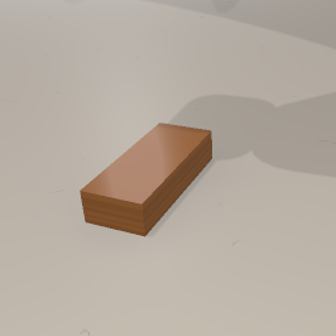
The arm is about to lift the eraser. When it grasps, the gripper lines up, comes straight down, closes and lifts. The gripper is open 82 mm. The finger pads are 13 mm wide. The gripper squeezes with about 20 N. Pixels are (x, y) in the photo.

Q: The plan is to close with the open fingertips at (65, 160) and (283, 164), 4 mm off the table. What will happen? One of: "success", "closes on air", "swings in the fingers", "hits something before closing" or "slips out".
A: success
